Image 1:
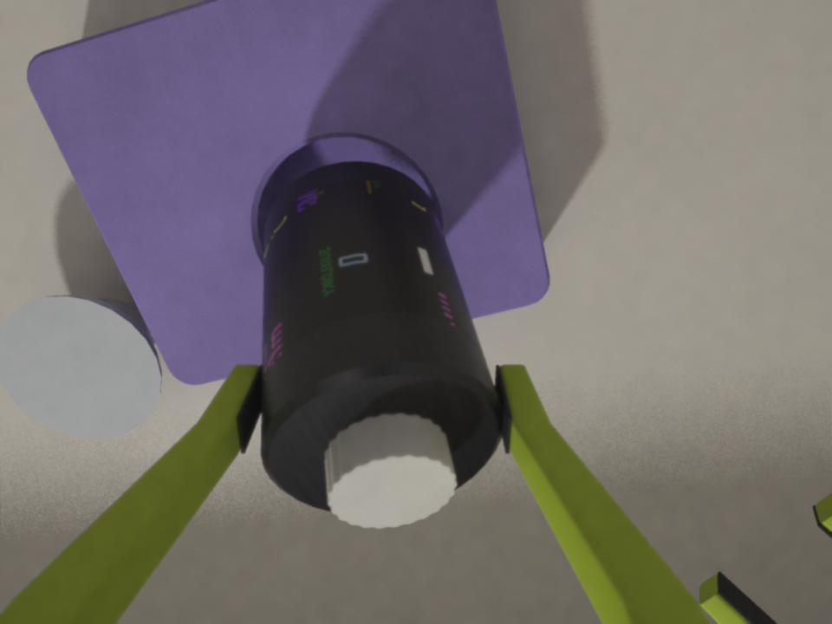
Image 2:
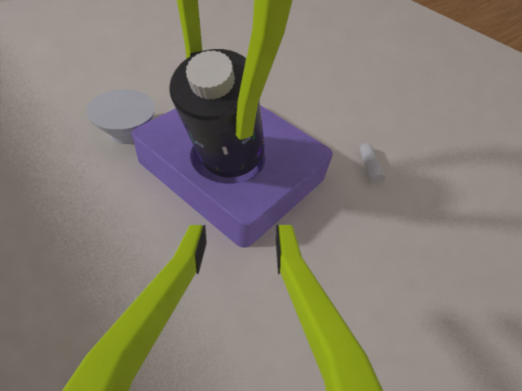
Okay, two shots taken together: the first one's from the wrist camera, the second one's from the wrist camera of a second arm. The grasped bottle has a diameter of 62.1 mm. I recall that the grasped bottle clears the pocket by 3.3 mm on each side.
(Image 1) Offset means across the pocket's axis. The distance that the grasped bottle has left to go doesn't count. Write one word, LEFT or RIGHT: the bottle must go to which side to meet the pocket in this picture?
LEFT
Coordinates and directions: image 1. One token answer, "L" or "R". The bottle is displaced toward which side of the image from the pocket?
R
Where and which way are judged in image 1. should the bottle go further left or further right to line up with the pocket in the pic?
further left
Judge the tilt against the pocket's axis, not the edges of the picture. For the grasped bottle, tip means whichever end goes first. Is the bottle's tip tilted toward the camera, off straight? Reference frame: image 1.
Yes.
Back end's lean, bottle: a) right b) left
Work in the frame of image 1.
a
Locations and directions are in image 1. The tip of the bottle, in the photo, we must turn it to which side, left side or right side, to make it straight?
right
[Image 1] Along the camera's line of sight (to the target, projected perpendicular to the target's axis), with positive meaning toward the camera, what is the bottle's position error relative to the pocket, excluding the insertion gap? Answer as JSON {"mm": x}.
{"mm": 2.6}
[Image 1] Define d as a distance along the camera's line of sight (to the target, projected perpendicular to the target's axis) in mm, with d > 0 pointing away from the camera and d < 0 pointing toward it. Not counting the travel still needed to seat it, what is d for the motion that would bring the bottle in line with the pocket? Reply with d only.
2.6
